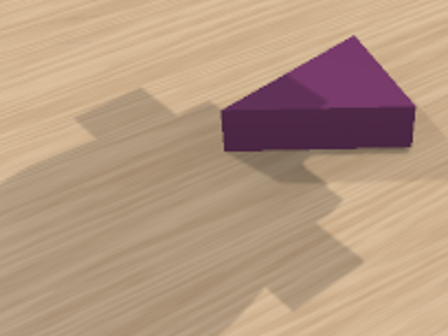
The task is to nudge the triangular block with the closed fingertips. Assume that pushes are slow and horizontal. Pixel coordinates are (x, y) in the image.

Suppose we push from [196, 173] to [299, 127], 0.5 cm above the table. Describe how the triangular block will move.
It slides, and turns clockwise by about 15° (seen from above).
